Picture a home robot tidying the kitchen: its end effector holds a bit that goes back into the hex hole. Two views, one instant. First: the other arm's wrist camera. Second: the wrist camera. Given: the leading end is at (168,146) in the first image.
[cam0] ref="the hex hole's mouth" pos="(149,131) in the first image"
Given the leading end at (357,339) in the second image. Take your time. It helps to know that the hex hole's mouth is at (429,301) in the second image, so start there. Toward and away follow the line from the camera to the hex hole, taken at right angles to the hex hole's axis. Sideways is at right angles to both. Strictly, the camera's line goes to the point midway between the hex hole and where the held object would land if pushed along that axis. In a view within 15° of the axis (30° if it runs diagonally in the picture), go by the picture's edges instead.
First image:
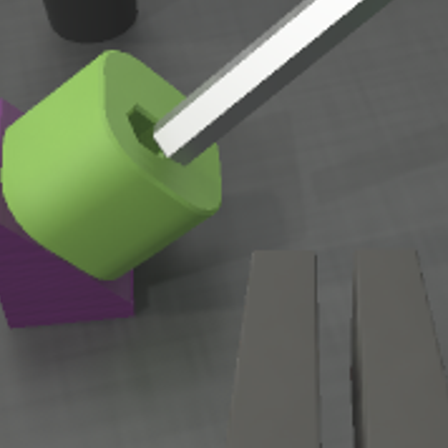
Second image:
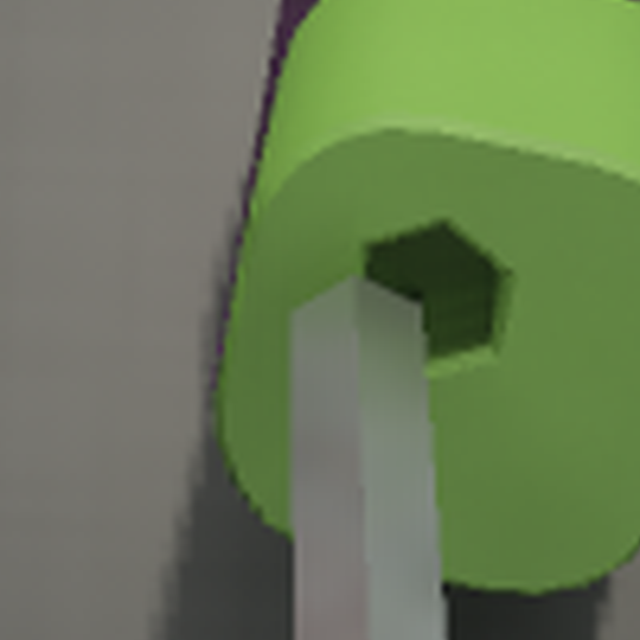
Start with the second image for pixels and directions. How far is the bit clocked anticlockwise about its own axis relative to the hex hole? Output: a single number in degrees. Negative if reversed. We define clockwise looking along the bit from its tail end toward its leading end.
13

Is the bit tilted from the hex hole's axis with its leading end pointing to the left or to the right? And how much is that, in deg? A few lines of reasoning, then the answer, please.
Leading end at (357,339)
20 mm back along its center line: (365,533)
If it were straight, that would be at (326,527)
The difference has a component of 39.4 px to the right
At about 20.62 px/mm, that's 39.4 / 20.62 = 1.9 mm
Its tail end leans asin(1.9 / 20) = 5° that way, so its leading end points to the left
=> Left, 5 deg

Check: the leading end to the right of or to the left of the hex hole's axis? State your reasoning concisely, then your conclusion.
Leading end at (357,339), hex hole at (429,301)
Gap along the axis ≈ 1.9 mm
Pushed straight in, it lands at (360,323)
Its miss has a component of 64.6 px to the left
Scale that way ≈ 18.84 px/mm
Offset = 64.6 / 18.84 = 3.4 mm
=> Left

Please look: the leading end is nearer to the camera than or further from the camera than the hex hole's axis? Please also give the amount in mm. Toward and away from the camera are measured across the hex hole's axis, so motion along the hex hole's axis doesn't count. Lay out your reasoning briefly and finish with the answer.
The second image: leading end at (357,339), hex hole at (429,301)
The first image: leading end at (168,146), hex hole at (149,131)
Let g be the gap along the axis, d the offset away from the second image's camera, and s the offset to the right in the second image
s ≈ -3.4 mm
In the second image it looks 2.4 mm out along the axis: 0.44 g + 0.9 d + 0.02 s = 2.4
In the first image it looks 0.9 mm out along the axis: 0.88 g + 0.28 d + 0.37 s = 0.9
Solving: g = 1.9 mm, d = 1.8 mm
=> Further, 1.8 mm
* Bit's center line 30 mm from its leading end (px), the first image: (317,25)
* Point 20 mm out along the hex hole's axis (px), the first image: (246,60)
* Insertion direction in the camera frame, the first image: [-0.78, 0.44, 0.45]
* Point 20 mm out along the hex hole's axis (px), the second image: (404,485)
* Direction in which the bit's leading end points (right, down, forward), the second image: [-0.03, -0.64, 0.77]
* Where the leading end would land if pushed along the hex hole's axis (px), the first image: (159,153)

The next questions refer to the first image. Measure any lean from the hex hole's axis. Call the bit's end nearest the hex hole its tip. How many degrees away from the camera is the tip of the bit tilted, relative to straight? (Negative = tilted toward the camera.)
-4°

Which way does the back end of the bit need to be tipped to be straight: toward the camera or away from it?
The back end needs to be tipped toward the camera.

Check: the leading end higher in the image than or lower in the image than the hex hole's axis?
Lower
